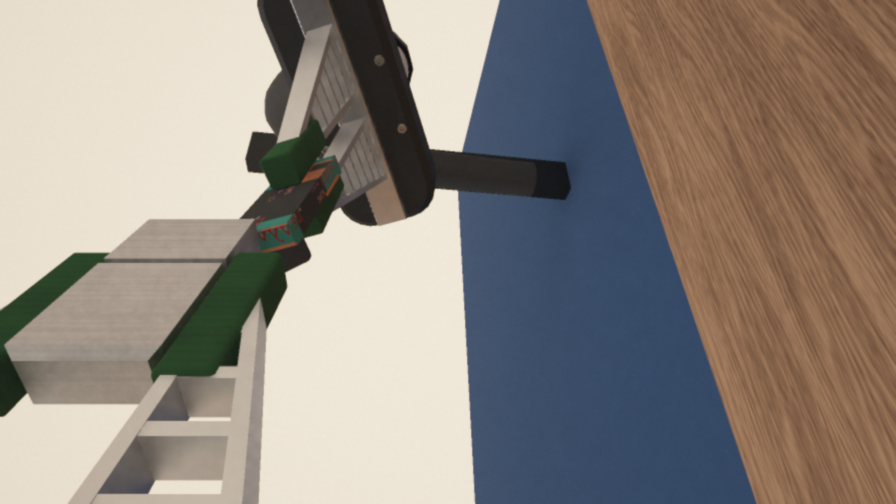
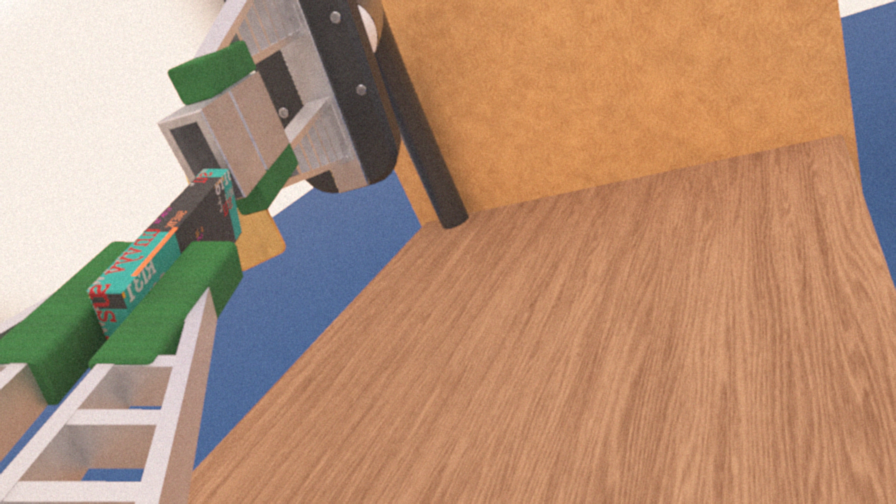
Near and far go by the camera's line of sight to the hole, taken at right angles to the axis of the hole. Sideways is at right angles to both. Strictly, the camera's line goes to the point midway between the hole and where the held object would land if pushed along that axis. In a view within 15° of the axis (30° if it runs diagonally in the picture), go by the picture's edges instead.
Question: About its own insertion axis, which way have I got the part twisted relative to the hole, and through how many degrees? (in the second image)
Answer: Clockwise, through 16 degrees.
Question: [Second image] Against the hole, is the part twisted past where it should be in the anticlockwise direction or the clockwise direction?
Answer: clockwise
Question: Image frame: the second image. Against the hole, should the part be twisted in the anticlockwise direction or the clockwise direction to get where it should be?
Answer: anticlockwise
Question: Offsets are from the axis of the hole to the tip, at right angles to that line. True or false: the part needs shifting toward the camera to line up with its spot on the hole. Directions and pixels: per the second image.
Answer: True
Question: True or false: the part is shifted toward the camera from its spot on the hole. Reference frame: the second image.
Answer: False
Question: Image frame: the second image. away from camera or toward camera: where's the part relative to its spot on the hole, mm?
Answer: away from camera, 3.1 mm
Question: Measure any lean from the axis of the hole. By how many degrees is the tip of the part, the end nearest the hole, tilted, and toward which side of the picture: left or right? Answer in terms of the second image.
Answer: 2° to the left
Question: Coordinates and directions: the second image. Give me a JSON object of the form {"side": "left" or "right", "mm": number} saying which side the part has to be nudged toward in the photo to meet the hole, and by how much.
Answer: {"side": "left", "mm": 10.9}
